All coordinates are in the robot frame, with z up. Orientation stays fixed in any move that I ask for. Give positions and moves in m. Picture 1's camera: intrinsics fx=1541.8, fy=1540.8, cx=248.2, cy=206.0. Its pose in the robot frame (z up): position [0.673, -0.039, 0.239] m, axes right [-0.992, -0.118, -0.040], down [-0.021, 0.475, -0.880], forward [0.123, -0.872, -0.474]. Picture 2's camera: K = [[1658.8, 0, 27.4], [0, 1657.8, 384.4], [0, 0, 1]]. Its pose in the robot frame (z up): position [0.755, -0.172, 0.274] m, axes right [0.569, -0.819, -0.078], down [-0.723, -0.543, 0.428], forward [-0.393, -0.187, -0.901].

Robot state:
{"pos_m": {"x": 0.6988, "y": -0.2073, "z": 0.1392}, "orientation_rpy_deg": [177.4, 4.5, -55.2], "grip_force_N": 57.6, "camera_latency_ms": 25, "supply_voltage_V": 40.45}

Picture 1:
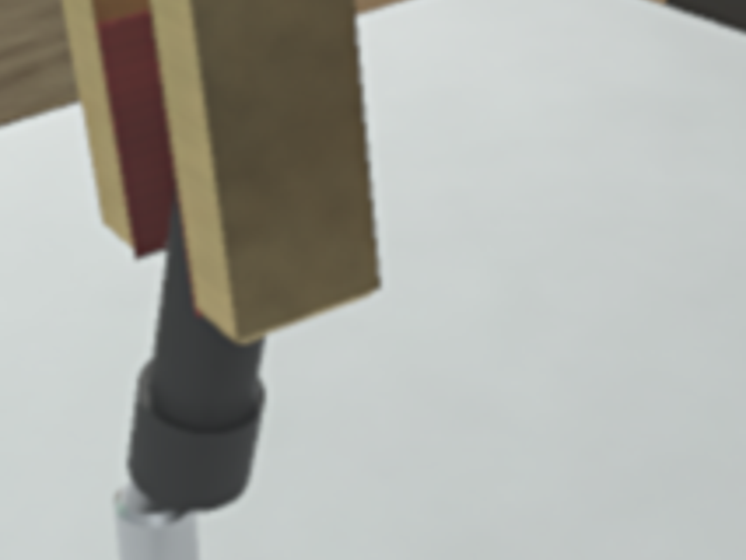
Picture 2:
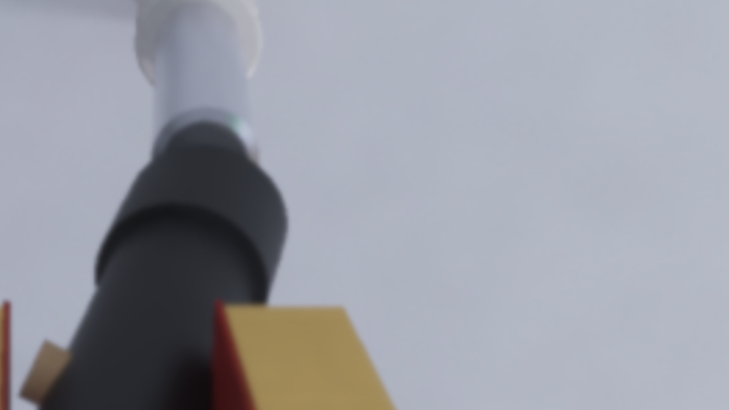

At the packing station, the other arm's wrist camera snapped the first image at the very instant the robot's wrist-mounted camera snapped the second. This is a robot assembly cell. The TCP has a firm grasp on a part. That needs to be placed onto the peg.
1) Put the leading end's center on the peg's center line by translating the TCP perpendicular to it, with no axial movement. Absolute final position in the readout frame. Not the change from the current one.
{"x": 0.7034, "y": -0.2038, "z": 0.1392}
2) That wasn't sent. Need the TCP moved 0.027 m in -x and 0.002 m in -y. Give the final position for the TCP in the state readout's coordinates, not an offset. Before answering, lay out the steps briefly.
Now at {"x": 0.6988, "y": -0.2073, "z": 0.1392}
Move by {"x": -0.0270, "y": -0.0020, "z": 0.0000}
x: 0.6988 - 0.0270 = 0.6718
y: -0.2073 - 0.0020 = -0.2093
z: 0.1392 + 0.0000 = 0.1392
=> {"x": 0.6718, "y": -0.2093, "z": 0.1392}
